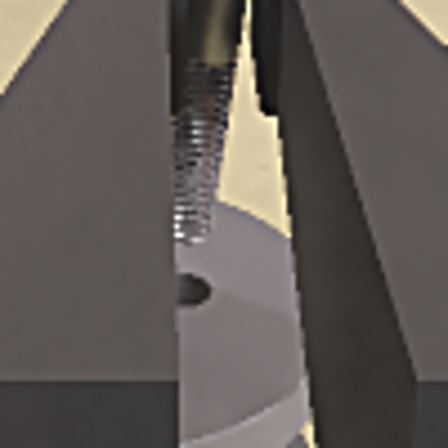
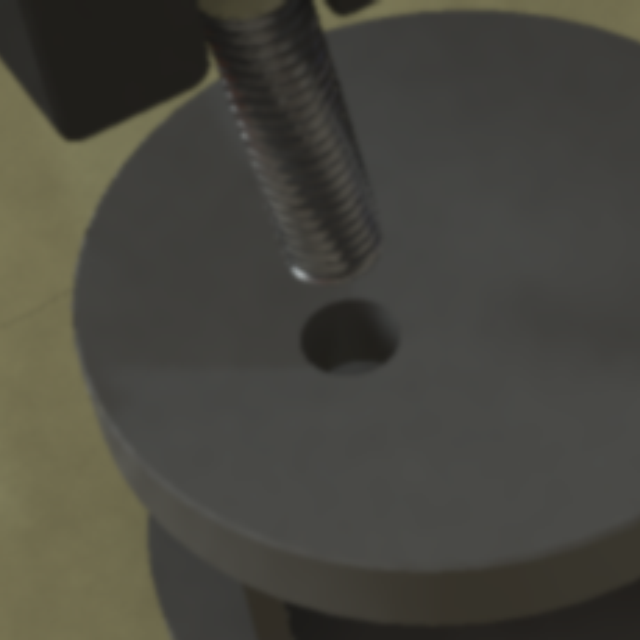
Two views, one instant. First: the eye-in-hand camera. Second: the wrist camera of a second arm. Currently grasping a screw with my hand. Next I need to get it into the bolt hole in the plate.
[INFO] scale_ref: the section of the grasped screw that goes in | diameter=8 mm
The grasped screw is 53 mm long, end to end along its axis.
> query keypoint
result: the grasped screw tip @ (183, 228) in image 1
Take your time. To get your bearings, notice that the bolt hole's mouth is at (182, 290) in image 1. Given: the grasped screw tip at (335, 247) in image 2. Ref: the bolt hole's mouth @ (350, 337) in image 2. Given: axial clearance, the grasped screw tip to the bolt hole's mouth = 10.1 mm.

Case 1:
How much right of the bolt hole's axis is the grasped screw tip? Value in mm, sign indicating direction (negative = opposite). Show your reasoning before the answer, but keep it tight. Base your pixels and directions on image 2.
Leading end at (335, 247), bolt hole at (350, 337)
Gap along the axis ≈ 10.1 mm
Pushed straight in, it lands at (350, 337)
Its miss has a component of 0.3 px left
Scale that way ≈ 12.34 px/mm
Offset = 0.3 / 12.34 = 0.0 mm
Final answer: 0.0
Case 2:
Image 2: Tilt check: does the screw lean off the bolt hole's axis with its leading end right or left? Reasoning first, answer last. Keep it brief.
Leading end at (335, 247)
20 mm back along its center line: (271, 55)
If it were straight, that would be at (299, 38)
The difference has a component of 30.4 px left
At about 14.54 px/mm, that's 30.4 / 14.54 = 2.1 mm
Its top leans asin(2.1 / 20) = 6° that way, so its leading end points right
Final answer: Right
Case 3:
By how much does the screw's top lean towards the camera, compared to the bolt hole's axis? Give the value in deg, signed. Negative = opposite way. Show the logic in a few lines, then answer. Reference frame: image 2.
Leading end at (335, 247)
20 mm back along its center line: (271, 55)
If it were straight, that would be at (299, 38)
The difference has a component of 10.6 px towards the camera
At about 9.94 px/mm, that's 10.6 / 9.94 = 1.1 mm
Its top leans asin(1.1 / 20) = 3° that way, so its leading end points away from the camera
Final answer: +3
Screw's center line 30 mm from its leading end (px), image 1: (212, 30)
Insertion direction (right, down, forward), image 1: [0.00, 0.91, 0.41]
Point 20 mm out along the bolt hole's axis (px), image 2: (318, 149)
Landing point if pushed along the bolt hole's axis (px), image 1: (182, 290)
